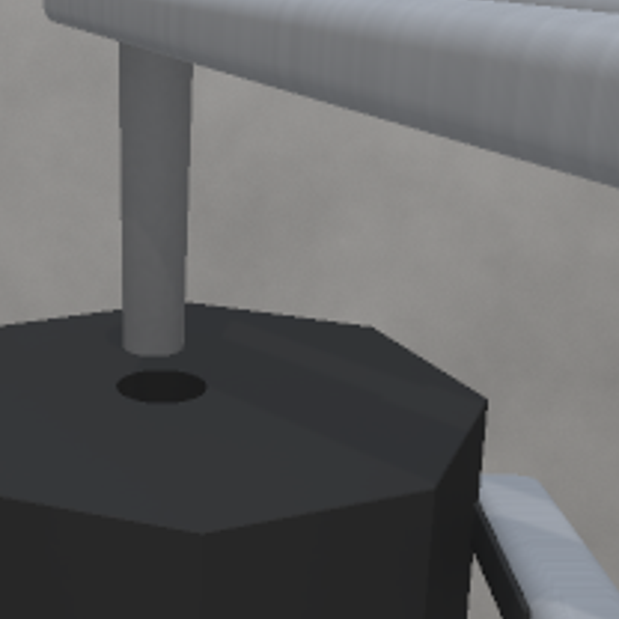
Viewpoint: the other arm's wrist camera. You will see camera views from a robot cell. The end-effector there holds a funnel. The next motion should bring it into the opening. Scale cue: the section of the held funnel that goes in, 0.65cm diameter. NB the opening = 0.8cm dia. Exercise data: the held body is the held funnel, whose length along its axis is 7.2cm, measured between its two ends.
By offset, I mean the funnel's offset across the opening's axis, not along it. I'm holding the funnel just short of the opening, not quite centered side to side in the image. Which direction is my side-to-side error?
Leftward.
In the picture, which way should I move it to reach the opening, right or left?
right
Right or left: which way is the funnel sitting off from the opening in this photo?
left
